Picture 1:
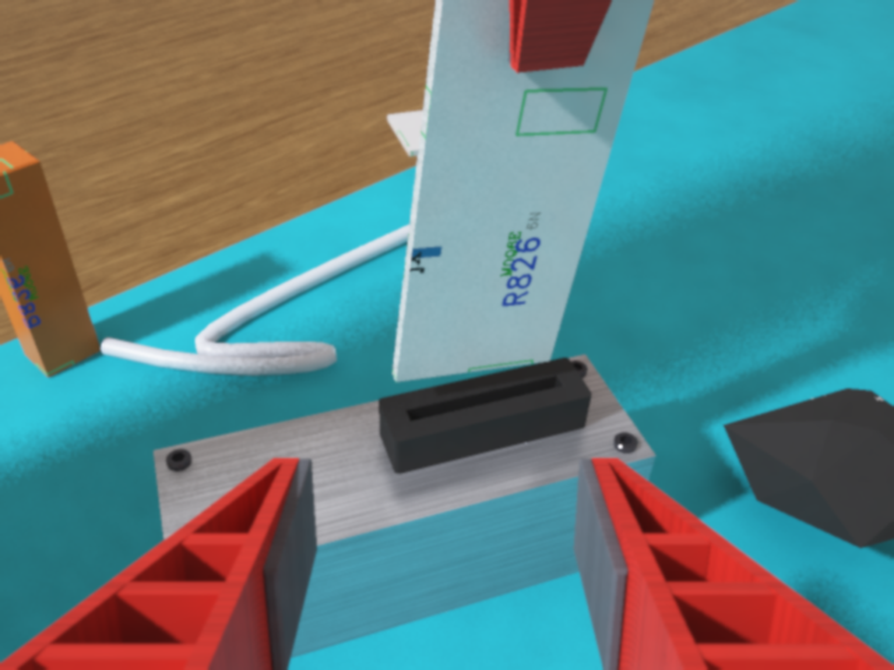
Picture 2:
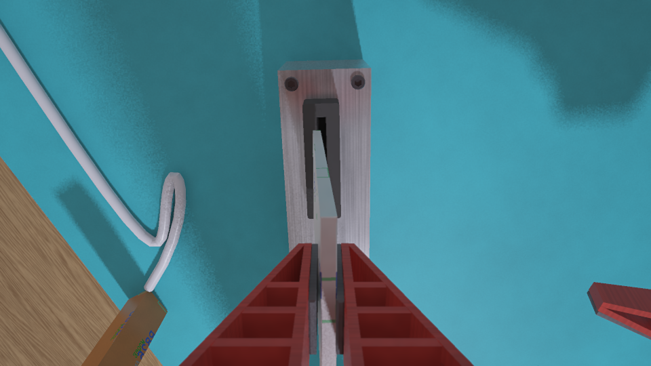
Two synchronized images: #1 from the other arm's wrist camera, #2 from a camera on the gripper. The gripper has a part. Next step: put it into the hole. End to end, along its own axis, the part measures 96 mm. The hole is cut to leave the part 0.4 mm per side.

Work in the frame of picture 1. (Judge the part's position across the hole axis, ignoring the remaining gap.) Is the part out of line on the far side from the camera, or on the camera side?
On the far side from the camera, 0.8 mm.
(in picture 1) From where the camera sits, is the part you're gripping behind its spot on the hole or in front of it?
Behind
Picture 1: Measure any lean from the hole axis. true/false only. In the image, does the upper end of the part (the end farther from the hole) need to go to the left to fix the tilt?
true
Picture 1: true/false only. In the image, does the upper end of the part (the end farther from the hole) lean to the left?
false
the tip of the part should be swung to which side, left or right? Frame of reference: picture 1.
right
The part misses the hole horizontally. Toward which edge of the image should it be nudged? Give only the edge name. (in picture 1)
right
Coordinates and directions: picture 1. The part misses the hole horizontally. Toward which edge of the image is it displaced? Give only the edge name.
left
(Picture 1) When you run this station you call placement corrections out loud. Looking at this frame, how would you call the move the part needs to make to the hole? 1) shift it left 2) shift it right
2
